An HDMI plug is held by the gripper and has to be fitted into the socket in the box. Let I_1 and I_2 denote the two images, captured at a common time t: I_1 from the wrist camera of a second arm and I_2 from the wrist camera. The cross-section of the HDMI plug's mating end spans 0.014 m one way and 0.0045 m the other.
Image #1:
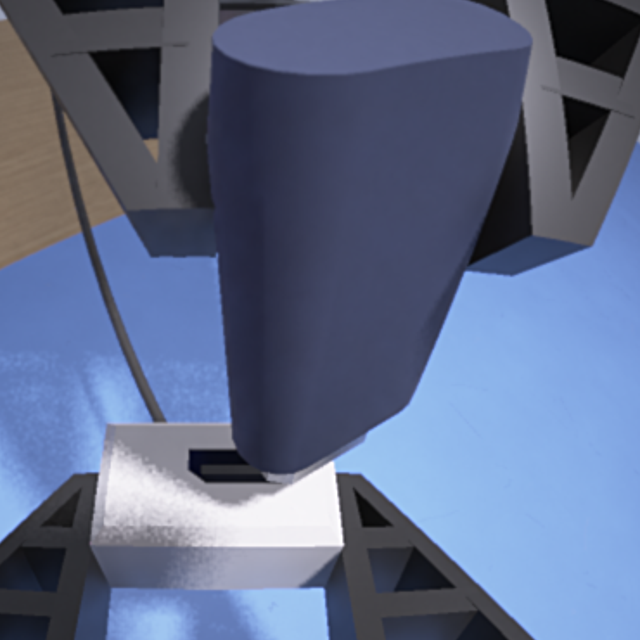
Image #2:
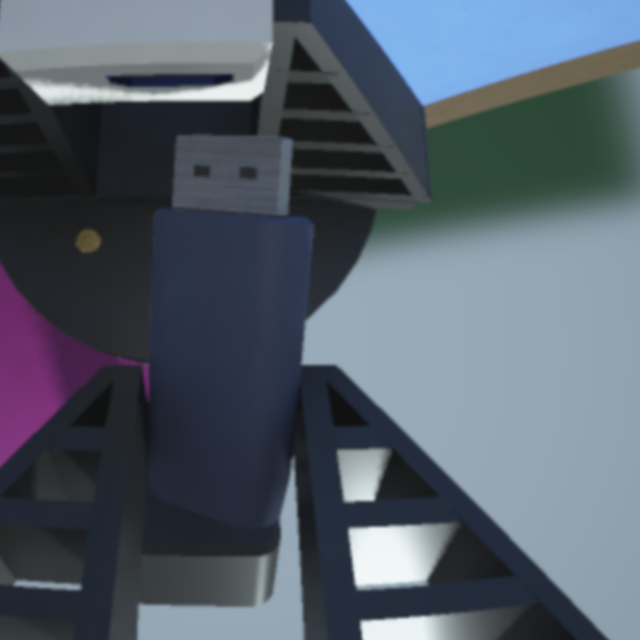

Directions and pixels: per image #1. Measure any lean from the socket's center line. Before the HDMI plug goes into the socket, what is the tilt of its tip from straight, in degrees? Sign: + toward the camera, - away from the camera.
-8°

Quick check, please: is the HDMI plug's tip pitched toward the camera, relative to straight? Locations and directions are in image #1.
No

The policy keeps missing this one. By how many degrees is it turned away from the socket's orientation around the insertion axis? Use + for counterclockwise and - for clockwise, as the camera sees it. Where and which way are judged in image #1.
30°

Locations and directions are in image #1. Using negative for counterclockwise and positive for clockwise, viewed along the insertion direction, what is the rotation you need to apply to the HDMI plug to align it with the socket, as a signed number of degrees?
+30°

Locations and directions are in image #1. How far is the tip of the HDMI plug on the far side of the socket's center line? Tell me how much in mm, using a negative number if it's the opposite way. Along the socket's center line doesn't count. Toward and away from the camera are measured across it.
-0.4

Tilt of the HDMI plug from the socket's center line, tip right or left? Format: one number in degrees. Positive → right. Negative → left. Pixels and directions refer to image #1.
1
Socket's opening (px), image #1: [247, 466]
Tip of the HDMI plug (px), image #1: [317, 448]
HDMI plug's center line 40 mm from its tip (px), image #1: [376, 124]
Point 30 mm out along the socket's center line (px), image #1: [258, 265]
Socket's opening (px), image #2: [170, 80]
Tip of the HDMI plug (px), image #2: [236, 137]
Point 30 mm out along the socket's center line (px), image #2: [167, 338]
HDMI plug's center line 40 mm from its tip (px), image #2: [217, 457]
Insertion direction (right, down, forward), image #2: [0.01, -0.99, -0.11]
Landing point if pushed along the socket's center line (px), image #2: [237, 85]
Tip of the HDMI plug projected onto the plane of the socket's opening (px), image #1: [310, 478]

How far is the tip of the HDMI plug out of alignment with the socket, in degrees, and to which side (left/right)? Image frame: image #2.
3 degrees, right

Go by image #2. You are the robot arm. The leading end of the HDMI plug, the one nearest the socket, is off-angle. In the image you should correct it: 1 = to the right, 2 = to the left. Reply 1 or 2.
2
